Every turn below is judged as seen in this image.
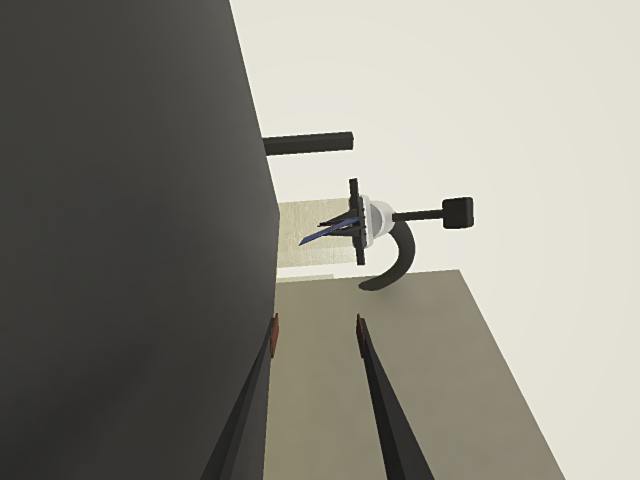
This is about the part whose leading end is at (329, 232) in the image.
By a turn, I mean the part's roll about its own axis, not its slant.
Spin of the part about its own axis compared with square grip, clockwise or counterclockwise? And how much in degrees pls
counterclockwise, 17°
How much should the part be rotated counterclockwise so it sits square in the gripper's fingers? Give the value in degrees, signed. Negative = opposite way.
-17
